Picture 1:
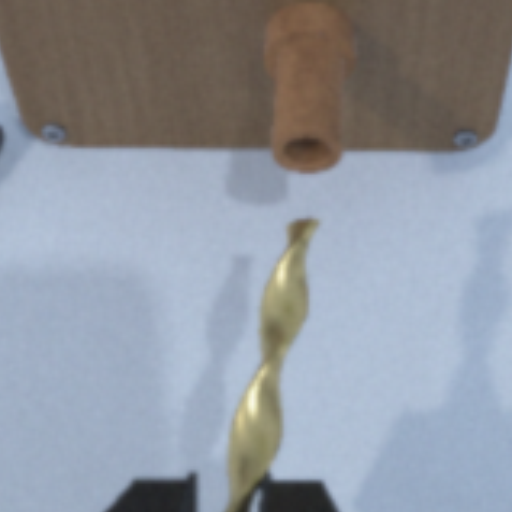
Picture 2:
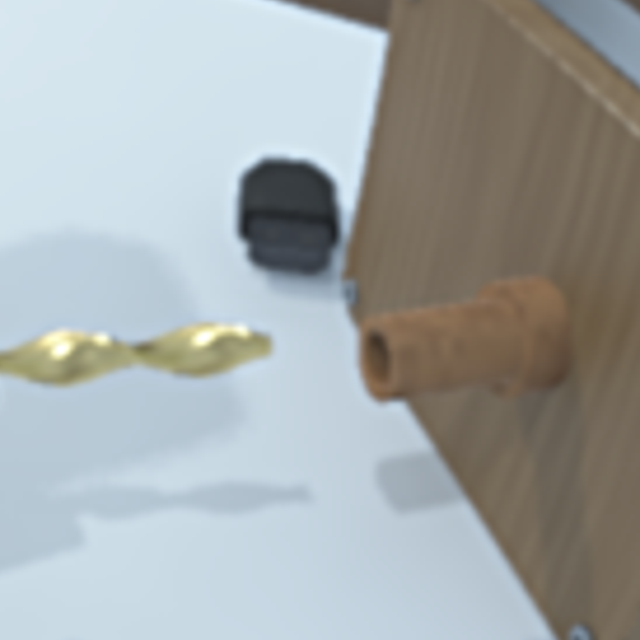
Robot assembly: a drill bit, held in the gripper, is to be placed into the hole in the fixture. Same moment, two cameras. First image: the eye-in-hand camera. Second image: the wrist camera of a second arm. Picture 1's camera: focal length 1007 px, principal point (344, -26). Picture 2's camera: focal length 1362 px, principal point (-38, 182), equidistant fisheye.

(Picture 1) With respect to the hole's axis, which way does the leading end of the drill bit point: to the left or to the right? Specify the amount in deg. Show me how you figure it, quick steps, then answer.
Leading end at (303, 224)
30 mm back along its center line: (248, 467)
If it were straight, that would be at (296, 465)
The difference has a component of 48.0 px to the left
At about 9.07 px/mm, that's 48.0 / 9.07 = 5.3 mm
Its back end leans asin(5.3 / 30) = 10° that way, so its leading end points to the right
Final answer: right, 10°
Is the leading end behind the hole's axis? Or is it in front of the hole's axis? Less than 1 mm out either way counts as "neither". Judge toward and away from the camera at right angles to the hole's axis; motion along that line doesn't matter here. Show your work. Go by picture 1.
Picture 1: leading end at (303, 224), hole at (307, 153)
Picture 2: leading end at (268, 346), hole at (376, 359)
Let g be the gap along the axis, d the offset away from picture 1's camera, and s the offset to the right in picture 1
s ≈ -0.3 mm
In picture 1 it looks 9.2 mm out along the axis: 0.81 g + 0.58 d = 9.2
In picture 2 it looks -3.3 mm across the axis (down is positive): 0.73 d + 0.69 s = -3.3
Solving: g = 14.4 mm, d = -4.2 mm
Final answer: in front
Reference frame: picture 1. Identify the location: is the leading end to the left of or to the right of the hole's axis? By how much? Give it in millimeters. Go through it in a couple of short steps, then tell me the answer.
Leading end at (303, 224), hole at (307, 153)
Gap along the axis ≈ 14.4 mm
Pushed straight in, it lands at (305, 135)
Its miss has a component of 2.0 px to the left
Scale that way ≈ 7.02 px/mm
Offset = 2.0 / 7.02 = 0.3 mm
Final answer: left, 0.3 mm
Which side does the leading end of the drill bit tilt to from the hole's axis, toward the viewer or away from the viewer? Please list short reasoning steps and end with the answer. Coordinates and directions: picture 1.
If it were straight, the drill bit would be seen about 58° from end-on
It's seen about 63° from end-on
Its back end leans 63 - 58 = 5° away from the viewer, so its leading end points toward the viewer
Final answer: toward
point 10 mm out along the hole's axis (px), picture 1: (305, 213)
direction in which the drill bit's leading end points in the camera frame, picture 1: [0.18, -0.74, 0.65]
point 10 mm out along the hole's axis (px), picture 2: (298, 371)
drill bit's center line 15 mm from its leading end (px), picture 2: (134, 355)
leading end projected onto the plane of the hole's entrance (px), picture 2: (382, 330)
